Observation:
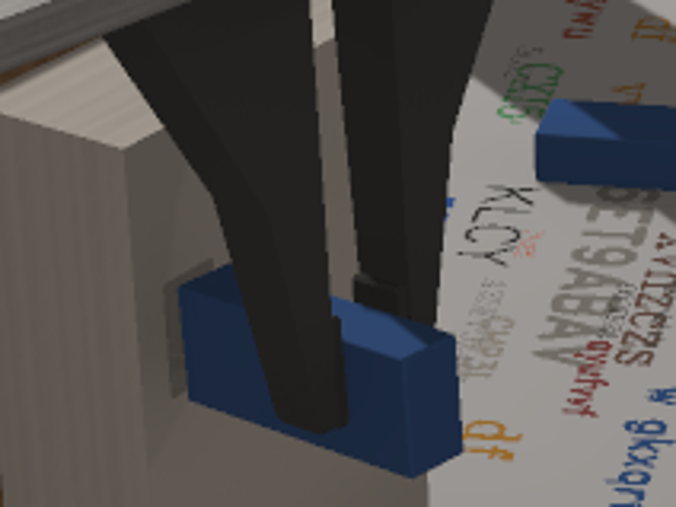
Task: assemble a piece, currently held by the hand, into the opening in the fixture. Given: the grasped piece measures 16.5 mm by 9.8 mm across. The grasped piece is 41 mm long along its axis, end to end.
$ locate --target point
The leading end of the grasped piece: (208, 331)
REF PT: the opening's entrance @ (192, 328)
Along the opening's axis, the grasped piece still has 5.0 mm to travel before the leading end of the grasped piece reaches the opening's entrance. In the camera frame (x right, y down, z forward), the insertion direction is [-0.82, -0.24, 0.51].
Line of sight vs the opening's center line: 54 deg
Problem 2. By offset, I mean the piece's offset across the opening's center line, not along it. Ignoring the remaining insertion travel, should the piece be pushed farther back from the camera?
Yes.
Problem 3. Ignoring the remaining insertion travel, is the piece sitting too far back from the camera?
No.
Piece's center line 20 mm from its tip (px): (316, 367)
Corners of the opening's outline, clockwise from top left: (162, 285), (212, 256), (220, 370), (171, 400)
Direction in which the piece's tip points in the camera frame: [-0.75, -0.23, 0.62]
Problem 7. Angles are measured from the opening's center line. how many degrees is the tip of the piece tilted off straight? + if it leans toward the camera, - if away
-8°
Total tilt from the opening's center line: 8 deg
